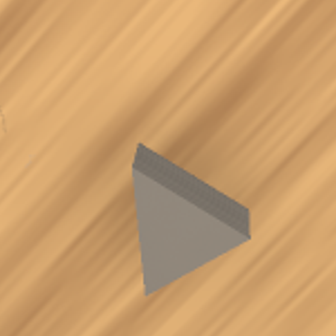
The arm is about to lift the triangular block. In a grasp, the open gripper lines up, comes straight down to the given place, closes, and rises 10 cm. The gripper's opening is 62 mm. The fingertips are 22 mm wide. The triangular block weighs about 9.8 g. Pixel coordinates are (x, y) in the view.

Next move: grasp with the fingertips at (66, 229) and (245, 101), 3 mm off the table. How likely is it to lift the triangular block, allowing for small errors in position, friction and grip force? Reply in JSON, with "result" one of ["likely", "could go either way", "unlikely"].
{"result": "could go either way"}
